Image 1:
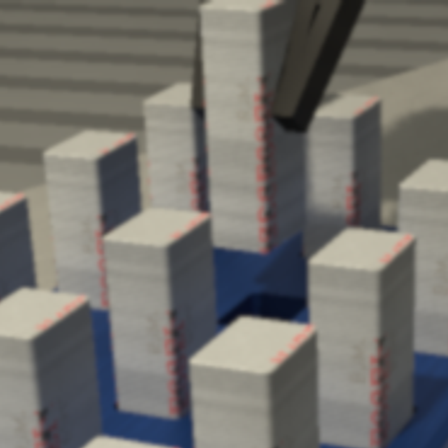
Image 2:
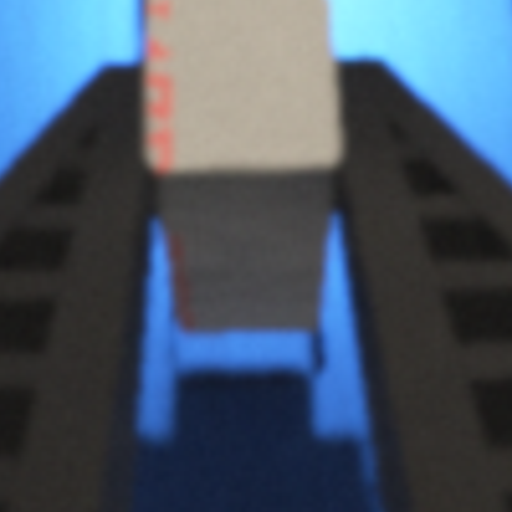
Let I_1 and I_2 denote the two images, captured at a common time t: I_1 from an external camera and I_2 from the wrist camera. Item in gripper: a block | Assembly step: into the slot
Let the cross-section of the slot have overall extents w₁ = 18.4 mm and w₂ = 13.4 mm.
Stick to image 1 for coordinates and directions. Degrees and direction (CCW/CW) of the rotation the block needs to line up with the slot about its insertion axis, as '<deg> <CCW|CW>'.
3 CCW

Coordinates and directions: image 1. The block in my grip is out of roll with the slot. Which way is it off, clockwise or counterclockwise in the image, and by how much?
Clockwise, by 3°.

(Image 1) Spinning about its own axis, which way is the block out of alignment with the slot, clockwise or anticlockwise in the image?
It's out clockwise.
